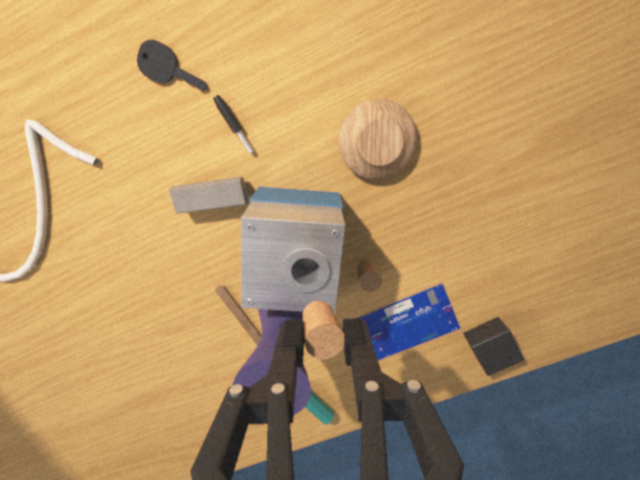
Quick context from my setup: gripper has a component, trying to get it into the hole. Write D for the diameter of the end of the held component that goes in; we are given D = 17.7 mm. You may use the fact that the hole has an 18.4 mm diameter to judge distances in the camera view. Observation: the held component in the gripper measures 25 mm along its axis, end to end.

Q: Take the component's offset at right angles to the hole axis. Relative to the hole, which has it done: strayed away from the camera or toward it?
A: away

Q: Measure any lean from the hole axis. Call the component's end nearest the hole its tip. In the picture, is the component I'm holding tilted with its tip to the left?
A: Yes

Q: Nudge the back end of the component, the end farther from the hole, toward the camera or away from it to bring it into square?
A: Away from it

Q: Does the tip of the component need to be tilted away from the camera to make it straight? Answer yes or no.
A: no

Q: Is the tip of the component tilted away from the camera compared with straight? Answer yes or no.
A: yes

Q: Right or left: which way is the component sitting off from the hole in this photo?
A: right

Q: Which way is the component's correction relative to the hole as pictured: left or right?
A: Left

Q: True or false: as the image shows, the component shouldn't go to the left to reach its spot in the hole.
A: False
